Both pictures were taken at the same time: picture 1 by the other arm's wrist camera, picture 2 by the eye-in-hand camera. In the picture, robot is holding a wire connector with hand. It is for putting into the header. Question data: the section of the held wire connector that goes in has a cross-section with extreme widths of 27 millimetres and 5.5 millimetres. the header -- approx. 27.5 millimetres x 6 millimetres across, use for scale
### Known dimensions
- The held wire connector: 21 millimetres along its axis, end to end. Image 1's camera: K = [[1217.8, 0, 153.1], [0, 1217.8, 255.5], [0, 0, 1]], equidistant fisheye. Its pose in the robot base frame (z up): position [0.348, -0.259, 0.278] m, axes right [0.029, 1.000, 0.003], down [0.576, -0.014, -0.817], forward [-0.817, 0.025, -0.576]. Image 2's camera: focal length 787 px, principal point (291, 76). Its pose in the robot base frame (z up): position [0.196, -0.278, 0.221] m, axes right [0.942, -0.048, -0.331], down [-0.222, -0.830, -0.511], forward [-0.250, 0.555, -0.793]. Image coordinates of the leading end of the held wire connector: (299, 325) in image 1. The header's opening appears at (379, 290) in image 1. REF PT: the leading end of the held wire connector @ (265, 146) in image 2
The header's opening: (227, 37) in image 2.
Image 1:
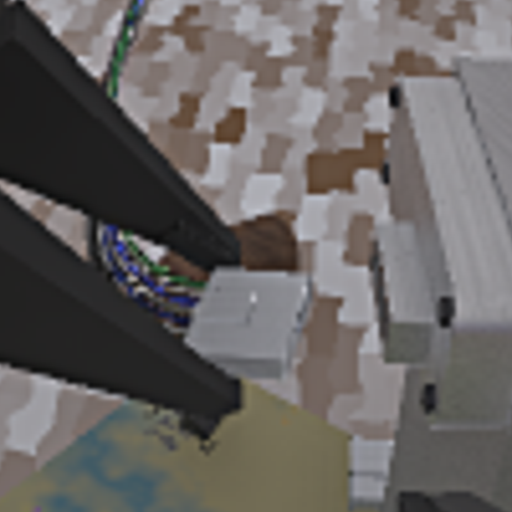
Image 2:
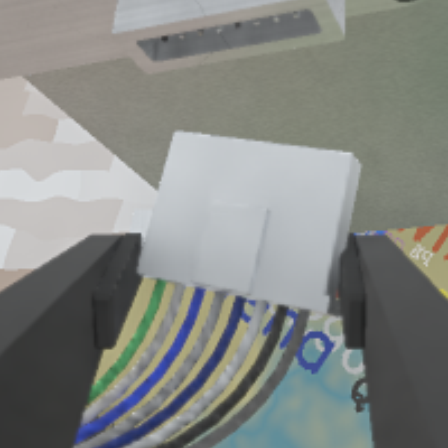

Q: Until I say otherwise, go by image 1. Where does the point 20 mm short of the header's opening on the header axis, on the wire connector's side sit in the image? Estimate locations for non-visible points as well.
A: (278, 286)

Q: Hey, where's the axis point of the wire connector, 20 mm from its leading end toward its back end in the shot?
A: (202, 318)

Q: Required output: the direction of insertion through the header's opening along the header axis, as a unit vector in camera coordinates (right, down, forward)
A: [1.00, 0.03, -0.04]

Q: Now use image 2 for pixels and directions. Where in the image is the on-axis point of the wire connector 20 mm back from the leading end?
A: (231, 290)

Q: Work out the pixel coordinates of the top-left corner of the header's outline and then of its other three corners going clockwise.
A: (134, 41), (310, 8), (323, 32), (153, 62)

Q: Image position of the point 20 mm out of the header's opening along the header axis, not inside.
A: (216, 160)

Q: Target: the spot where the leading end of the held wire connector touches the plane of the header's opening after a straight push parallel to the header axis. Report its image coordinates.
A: (270, 54)

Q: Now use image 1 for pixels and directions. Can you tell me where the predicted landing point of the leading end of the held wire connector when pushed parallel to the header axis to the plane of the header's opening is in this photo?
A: (378, 328)

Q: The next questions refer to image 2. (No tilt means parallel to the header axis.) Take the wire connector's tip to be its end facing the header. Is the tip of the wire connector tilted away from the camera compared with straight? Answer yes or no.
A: no

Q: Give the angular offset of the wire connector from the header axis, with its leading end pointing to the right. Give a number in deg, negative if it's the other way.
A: 9.5

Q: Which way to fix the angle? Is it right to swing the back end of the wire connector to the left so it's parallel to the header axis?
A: no

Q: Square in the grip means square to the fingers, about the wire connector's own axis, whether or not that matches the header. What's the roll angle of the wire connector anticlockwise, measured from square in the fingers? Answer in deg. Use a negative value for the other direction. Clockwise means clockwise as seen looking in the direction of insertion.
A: 18.7

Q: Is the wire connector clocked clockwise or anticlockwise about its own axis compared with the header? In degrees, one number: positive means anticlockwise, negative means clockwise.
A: -2.2

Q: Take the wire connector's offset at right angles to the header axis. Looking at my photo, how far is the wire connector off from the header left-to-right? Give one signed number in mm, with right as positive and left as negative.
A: +6.6 mm

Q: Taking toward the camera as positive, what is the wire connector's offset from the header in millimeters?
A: -3.7 mm

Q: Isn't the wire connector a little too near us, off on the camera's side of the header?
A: No

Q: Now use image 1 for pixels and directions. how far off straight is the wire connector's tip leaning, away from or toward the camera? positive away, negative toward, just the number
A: -16.4°
